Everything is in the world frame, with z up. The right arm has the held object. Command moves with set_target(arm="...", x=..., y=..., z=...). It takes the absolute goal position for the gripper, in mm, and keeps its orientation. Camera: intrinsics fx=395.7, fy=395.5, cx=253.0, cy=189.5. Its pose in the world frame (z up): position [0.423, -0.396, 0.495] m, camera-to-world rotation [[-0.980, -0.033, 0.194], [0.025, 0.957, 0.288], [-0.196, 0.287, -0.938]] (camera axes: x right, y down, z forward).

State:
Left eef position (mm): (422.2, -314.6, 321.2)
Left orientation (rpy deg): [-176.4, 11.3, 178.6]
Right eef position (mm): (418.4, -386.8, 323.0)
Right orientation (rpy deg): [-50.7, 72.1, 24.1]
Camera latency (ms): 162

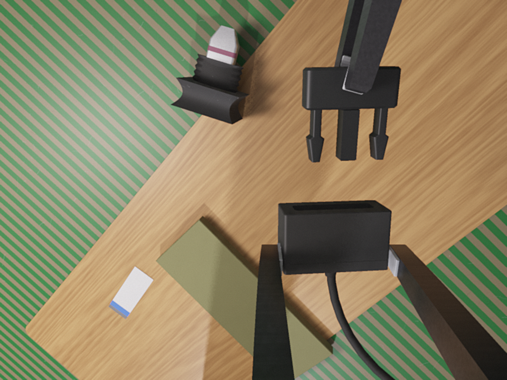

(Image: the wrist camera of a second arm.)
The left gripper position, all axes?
(422.2, -314.6, 321.2)

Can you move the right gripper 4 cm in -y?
set_target(arm="right", x=418.4, y=-426.8, z=323.0)
